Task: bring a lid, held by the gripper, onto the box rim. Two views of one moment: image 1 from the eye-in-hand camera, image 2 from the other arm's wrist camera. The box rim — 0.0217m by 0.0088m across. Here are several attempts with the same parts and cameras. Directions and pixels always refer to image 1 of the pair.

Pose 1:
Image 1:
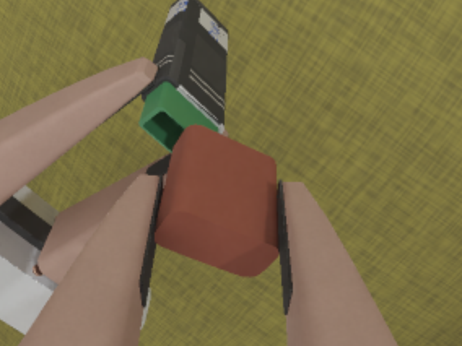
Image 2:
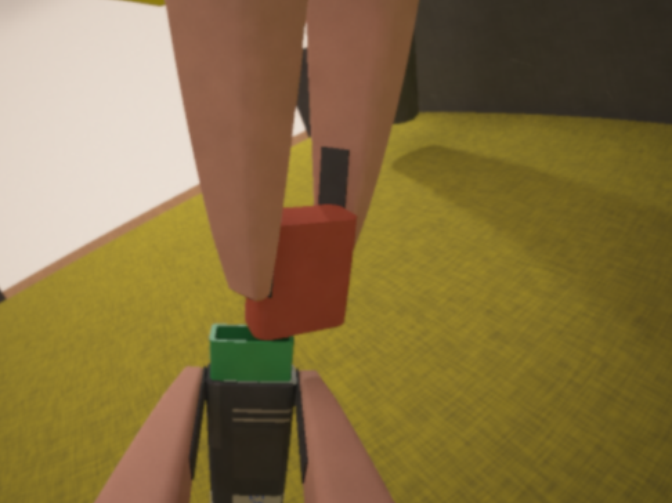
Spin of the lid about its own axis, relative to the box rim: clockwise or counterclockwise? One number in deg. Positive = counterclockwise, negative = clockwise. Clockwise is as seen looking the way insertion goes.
19
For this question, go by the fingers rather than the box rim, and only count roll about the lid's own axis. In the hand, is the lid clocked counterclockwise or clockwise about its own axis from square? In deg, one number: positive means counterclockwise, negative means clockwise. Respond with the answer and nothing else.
-26
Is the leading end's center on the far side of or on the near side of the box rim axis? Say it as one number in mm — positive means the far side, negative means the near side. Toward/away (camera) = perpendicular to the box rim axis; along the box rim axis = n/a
3.5
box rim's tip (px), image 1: (178, 140)

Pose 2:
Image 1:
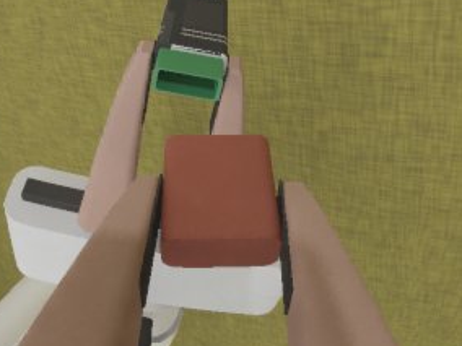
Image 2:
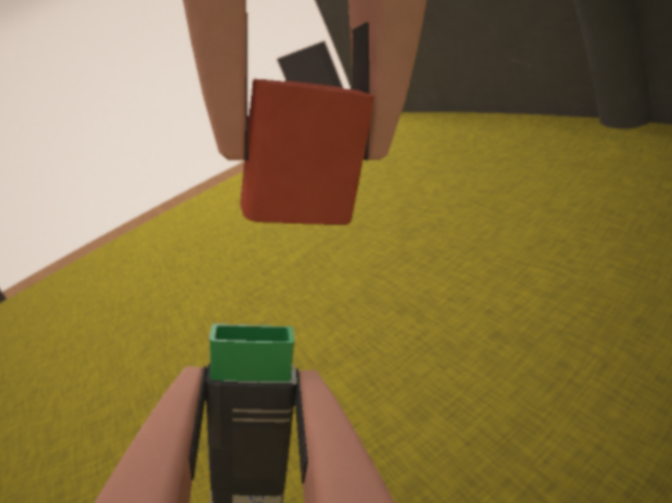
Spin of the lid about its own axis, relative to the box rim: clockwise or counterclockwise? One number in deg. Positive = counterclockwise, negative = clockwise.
9
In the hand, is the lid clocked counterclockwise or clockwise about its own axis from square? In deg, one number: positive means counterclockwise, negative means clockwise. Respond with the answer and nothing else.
0
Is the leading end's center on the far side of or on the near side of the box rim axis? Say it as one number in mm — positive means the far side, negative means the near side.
-1.4
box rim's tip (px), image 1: (187, 84)

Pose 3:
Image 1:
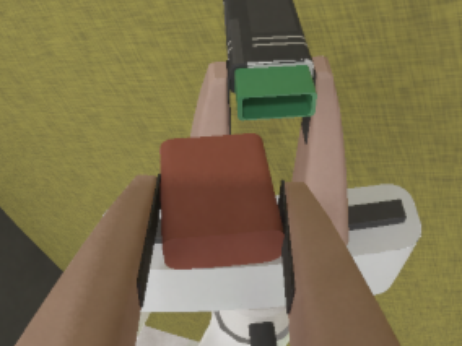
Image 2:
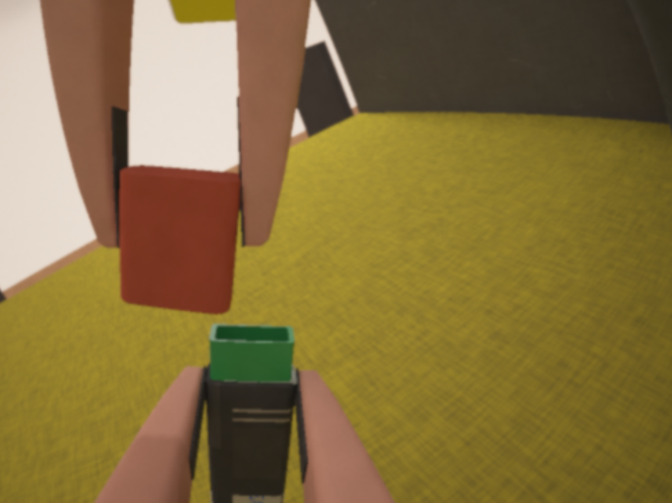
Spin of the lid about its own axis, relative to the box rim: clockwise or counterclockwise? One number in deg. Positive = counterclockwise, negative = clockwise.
-2
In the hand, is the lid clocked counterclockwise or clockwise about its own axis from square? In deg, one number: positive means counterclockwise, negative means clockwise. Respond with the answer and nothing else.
2
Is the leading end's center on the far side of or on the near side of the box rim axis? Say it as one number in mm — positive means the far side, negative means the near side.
3.2
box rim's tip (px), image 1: (277, 106)
